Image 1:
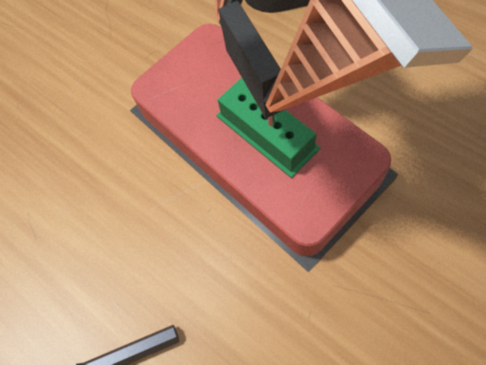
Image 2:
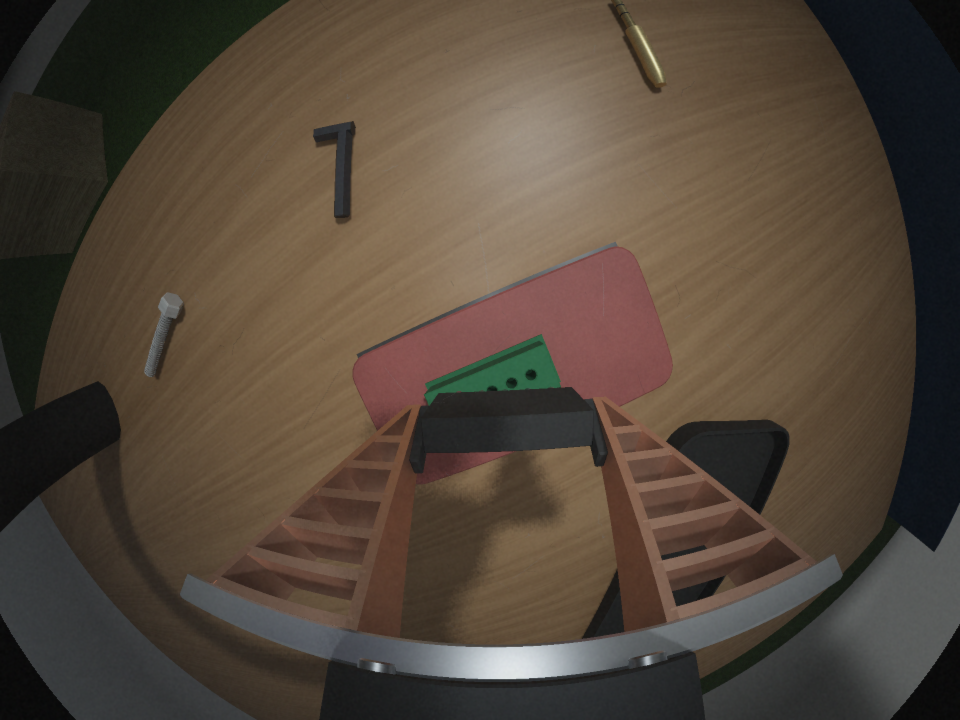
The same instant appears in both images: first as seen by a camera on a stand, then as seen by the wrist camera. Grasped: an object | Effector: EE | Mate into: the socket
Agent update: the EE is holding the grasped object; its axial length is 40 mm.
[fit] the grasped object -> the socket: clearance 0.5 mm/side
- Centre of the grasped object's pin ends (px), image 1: (256, 97)
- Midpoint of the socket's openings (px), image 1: (265, 115)
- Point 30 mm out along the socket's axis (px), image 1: (261, 79)
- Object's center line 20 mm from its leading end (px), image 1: (253, 71)
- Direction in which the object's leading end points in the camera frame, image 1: [0.10, 0.38, 0.92]
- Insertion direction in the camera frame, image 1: [0.10, 0.38, 0.92]
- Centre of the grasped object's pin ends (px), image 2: (504, 393)
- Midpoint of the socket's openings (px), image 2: (492, 391)
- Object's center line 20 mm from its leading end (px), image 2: (506, 409)
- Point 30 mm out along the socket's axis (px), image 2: (490, 415)
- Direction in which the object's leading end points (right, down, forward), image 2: [0.04, -0.11, 0.99]
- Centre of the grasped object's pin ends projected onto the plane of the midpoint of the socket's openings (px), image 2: (504, 386)
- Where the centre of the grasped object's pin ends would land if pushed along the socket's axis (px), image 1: (257, 109)

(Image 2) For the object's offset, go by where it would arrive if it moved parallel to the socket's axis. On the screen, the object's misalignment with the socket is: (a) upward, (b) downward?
(a) upward

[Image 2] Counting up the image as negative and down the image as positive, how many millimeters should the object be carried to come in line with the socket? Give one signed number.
+2.0 mm

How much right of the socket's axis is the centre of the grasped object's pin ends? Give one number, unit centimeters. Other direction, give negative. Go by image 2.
0.46

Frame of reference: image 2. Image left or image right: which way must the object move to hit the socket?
Image left

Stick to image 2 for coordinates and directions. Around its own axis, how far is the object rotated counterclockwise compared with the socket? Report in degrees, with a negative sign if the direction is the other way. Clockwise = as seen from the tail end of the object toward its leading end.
-21

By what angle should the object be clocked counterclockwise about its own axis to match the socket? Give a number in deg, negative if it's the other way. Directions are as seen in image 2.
21
